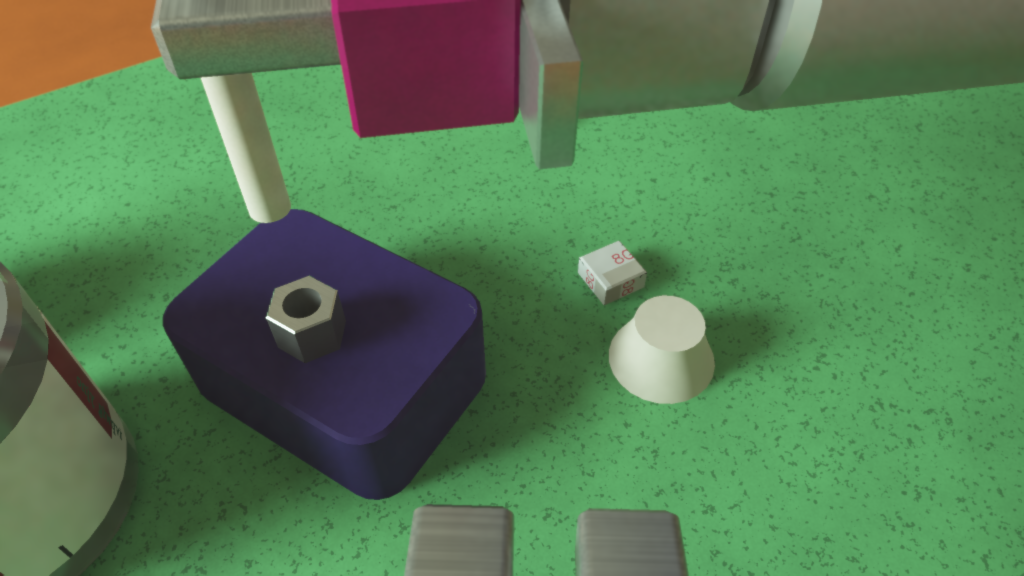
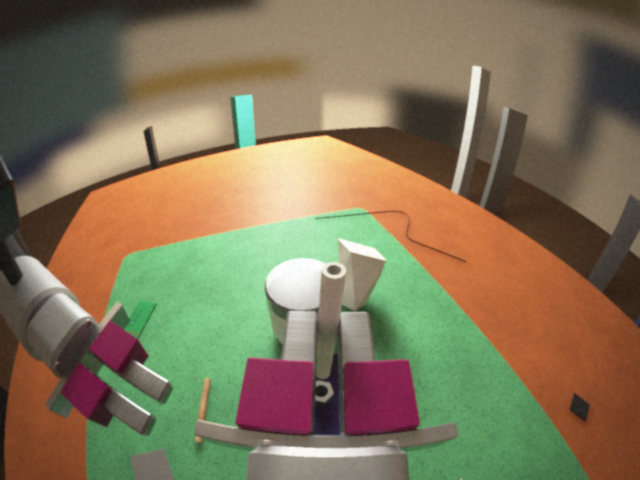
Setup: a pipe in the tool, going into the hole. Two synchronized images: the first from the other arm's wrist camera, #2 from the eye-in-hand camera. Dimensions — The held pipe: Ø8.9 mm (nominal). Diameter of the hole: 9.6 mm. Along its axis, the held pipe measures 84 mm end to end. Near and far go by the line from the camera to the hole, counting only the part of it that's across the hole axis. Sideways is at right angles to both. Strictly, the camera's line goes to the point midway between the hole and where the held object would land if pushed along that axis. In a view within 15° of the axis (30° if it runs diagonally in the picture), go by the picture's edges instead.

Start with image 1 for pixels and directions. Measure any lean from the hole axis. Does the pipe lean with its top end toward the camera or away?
away
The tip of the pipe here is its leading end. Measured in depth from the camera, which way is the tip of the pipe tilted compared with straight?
Toward the camera
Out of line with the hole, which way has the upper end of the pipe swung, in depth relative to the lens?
Away from the lens
